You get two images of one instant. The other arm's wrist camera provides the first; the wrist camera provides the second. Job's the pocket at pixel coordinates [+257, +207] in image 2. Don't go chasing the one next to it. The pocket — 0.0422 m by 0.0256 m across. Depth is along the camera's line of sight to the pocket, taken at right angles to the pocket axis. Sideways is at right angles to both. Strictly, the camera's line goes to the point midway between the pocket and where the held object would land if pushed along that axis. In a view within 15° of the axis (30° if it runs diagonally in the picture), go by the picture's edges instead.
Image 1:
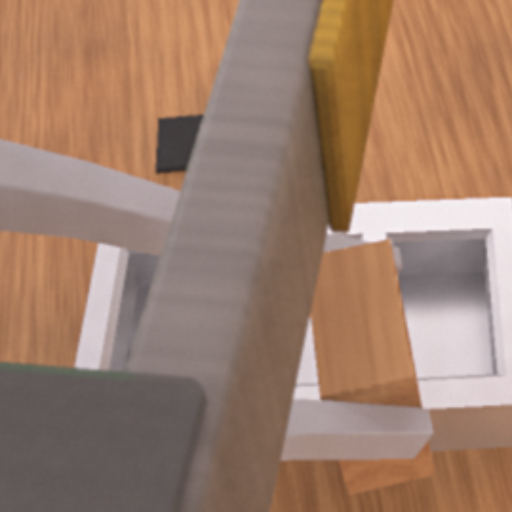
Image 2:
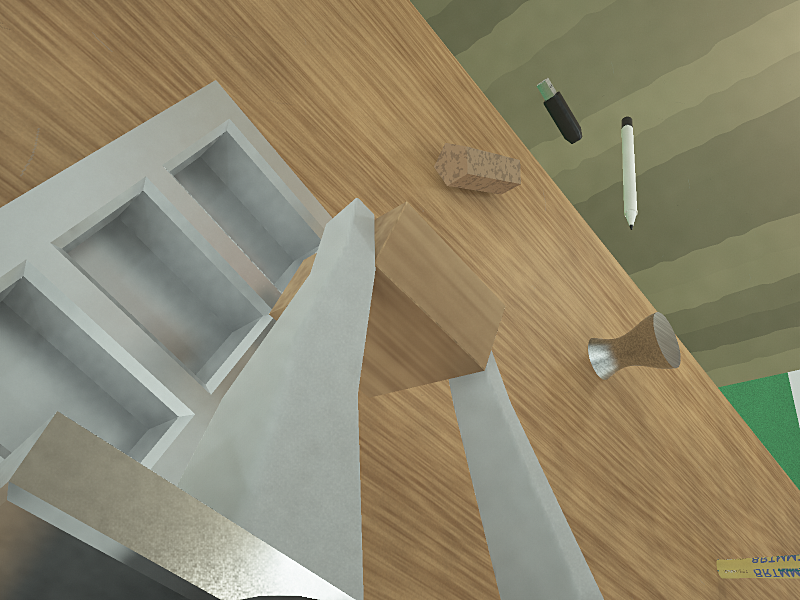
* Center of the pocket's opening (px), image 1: (443, 300)
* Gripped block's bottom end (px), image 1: (381, 414)
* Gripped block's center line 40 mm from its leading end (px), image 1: (357, 317)
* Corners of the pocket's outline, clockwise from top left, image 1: (392, 238), (486, 234), (497, 369), (395, 374)
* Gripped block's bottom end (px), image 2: (336, 329)
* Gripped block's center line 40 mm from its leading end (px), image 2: (441, 288)
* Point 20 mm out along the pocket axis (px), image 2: (300, 174)
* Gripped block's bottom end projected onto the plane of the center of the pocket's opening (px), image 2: (317, 338)
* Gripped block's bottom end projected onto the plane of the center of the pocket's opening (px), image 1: (382, 432)
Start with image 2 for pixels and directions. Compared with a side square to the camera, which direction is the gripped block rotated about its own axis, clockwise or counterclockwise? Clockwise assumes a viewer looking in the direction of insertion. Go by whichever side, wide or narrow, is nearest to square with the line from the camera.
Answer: Counterclockwise
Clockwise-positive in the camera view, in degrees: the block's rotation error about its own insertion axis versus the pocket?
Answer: -7°
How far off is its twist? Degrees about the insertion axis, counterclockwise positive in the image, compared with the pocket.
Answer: +7
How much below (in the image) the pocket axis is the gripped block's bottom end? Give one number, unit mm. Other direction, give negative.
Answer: 39.3
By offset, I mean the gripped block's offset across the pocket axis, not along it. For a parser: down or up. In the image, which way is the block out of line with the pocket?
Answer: down
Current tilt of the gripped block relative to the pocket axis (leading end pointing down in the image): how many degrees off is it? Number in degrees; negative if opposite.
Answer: -1
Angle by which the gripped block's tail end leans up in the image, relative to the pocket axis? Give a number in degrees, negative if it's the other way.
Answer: -1
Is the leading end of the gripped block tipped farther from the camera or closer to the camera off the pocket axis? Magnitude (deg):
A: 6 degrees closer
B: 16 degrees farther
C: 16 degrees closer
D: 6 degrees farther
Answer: D
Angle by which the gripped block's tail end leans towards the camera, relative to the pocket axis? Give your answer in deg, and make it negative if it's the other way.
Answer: 6
